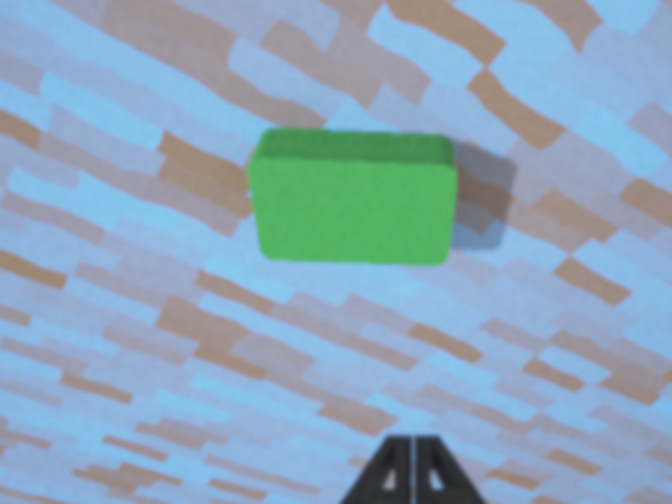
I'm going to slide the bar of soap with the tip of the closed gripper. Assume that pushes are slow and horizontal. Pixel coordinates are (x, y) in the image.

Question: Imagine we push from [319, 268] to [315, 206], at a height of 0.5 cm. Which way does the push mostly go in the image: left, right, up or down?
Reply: up

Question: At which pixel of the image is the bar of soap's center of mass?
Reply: [356, 199]

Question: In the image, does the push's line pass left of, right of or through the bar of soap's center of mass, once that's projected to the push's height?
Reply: Left of it

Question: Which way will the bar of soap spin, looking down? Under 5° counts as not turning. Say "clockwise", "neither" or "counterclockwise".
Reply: clockwise
